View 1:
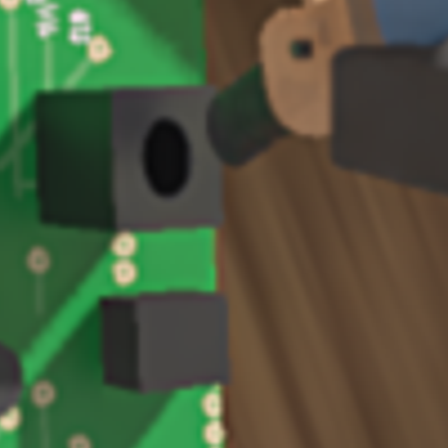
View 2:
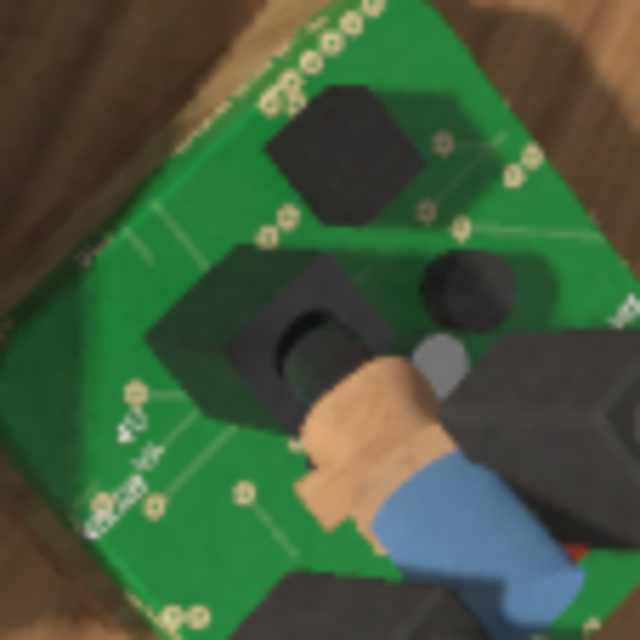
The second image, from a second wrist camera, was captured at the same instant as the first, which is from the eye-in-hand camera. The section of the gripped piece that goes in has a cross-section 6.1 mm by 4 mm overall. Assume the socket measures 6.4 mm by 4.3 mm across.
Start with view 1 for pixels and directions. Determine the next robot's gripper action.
Tilt the gripped piece's back end 17 degrees down in the image and 4 degrees away from the camera, pivoting on its leading end. Shift the gripped piece 2.3 mm down in the image and 1.5 mm toward the camera. Then guide it straight in.
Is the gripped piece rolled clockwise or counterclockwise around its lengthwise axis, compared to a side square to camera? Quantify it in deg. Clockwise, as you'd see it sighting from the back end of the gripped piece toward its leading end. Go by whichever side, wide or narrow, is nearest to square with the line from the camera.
clockwise, 30 degrees
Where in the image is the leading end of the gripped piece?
(229, 131)
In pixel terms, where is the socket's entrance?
(167, 158)
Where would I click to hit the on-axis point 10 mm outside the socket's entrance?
(225, 161)
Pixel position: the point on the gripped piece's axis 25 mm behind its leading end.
(371, 25)
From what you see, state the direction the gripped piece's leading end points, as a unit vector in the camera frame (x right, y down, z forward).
[-0.34, 0.35, 0.87]
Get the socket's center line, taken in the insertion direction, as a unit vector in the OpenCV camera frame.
[-0.41, 0.05, 0.91]
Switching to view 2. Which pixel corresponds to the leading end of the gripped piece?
(319, 355)
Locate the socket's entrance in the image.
(309, 345)
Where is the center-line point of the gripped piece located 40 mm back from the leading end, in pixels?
(477, 558)
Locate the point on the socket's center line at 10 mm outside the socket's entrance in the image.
(370, 354)
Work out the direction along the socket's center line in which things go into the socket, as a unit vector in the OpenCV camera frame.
[-0.36, -0.14, 0.92]
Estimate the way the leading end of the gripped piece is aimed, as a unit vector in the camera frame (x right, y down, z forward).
[-0.15, -0.37, 0.92]
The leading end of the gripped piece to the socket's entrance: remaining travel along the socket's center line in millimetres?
7.5 mm
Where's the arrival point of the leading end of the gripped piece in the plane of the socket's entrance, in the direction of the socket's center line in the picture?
(276, 348)
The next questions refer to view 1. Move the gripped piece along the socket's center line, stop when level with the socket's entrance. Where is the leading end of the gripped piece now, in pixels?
(186, 129)
